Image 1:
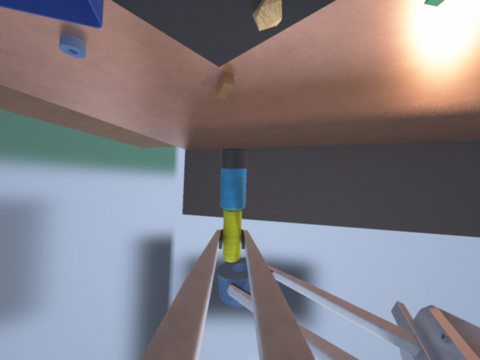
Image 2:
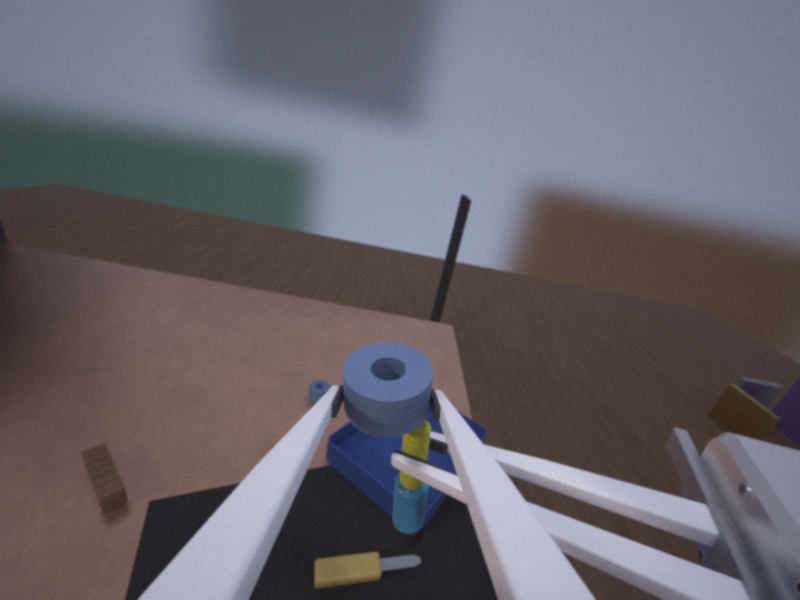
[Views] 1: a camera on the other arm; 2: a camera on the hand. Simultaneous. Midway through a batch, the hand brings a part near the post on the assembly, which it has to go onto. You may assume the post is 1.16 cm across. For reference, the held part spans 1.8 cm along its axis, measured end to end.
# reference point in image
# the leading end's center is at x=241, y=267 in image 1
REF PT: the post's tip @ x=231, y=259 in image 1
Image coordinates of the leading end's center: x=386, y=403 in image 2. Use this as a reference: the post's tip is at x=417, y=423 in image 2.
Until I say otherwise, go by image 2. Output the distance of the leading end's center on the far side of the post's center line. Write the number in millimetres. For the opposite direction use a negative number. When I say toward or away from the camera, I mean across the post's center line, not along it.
-3
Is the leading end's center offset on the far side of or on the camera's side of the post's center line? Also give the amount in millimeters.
camera's side, 3 mm
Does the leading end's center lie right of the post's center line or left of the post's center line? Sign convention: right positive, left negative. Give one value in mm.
-14
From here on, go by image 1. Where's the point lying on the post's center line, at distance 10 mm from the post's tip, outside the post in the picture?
x=231, y=274
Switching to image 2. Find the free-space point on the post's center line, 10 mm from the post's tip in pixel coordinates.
x=419, y=404
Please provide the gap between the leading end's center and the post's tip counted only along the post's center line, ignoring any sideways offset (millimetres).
11 mm
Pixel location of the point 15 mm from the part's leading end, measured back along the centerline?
x=388, y=374
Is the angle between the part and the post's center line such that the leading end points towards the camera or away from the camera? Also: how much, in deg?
away, 7°
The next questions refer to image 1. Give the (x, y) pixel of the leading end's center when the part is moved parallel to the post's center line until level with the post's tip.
x=241, y=251
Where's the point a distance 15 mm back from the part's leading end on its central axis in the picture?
x=243, y=287
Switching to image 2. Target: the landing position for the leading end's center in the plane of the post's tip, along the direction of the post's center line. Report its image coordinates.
x=385, y=425
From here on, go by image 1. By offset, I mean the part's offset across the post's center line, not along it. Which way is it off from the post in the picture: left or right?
Right
